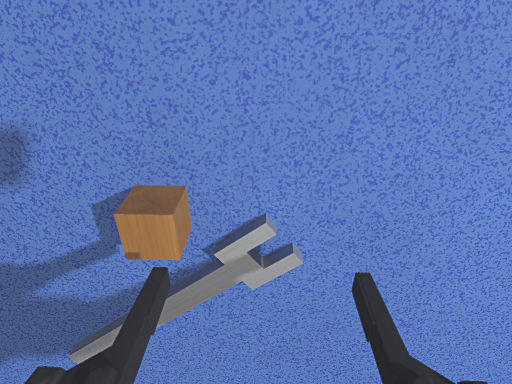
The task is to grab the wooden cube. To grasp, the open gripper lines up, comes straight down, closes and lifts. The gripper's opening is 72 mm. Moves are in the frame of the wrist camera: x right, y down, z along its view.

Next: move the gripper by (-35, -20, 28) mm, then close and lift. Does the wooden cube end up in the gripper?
Yes

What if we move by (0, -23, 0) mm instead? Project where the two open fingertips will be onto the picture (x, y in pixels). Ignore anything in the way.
(169, 218) and (353, 222)

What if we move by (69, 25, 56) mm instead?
(317, 293) and (443, 296)

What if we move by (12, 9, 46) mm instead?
(215, 270) and (349, 274)

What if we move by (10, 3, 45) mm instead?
(211, 258) and (345, 261)

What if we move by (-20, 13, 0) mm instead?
(119, 309) and (302, 315)

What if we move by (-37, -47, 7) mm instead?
(84, 158) and (256, 161)

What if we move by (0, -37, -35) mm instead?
(134, 177) and (393, 182)
